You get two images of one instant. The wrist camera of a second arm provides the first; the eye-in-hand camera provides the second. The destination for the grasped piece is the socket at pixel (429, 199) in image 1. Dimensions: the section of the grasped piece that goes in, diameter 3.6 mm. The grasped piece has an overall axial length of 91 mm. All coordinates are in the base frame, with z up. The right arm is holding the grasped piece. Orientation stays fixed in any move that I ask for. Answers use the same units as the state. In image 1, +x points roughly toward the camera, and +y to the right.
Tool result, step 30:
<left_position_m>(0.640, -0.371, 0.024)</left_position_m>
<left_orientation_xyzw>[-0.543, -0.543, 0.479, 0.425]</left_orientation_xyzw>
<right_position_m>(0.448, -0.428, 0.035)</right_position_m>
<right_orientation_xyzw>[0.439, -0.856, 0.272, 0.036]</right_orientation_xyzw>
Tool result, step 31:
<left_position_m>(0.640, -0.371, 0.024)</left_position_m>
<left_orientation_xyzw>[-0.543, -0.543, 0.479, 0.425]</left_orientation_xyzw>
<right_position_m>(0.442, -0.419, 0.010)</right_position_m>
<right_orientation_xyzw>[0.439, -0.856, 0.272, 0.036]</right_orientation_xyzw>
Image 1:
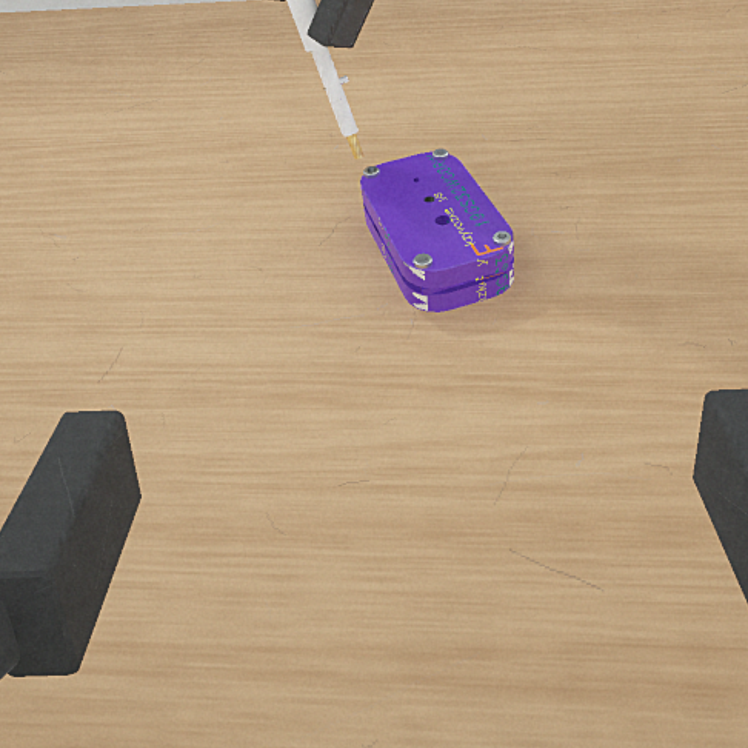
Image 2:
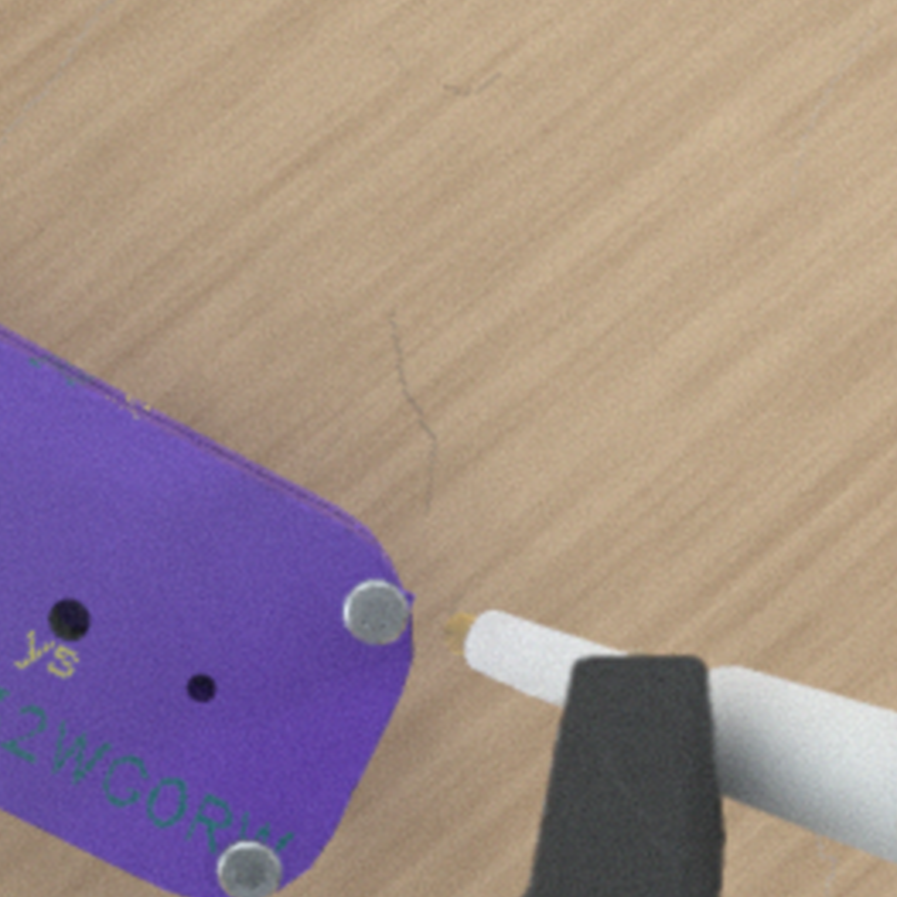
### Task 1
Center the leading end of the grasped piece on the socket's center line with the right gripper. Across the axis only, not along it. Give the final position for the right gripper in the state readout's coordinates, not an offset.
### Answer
(0.466, -0.394, 0.010)
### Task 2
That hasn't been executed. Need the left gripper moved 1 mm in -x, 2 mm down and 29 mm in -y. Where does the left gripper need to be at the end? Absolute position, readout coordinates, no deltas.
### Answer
(0.639, -0.400, 0.022)
